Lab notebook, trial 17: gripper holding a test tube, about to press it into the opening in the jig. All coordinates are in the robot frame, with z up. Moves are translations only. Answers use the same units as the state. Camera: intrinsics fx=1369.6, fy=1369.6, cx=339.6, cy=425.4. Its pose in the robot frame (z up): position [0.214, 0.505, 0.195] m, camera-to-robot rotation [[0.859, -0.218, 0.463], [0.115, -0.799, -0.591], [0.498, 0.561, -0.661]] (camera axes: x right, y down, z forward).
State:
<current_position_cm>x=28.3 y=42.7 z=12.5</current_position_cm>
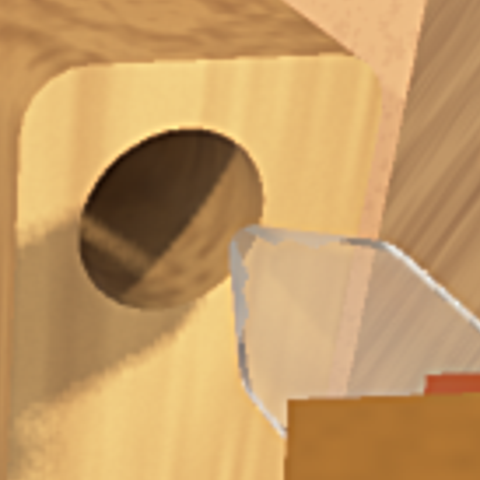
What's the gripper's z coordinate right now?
12.5

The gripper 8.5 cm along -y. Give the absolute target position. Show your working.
Now at x=28.3 y=42.7 z=12.5
Move by x=0.0 y=-8.5 z=0.0
x: 28.3 + 0.0 = 28.3
y: 42.7 - 8.5 = 34.2
z: 12.5 + 0.0 = 12.5
So: x=28.3 y=34.2 z=12.5

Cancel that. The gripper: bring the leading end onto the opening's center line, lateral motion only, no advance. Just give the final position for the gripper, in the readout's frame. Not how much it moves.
x=27.6 y=42.8 z=12.5
